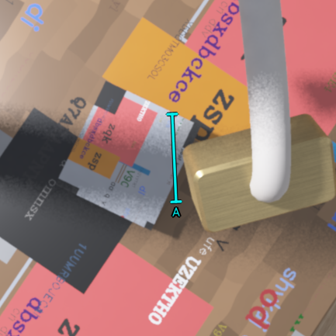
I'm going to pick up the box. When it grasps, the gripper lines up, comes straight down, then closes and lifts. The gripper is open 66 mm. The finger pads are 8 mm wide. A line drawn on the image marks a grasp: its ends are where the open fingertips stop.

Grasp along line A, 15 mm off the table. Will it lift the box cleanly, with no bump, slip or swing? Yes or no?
No
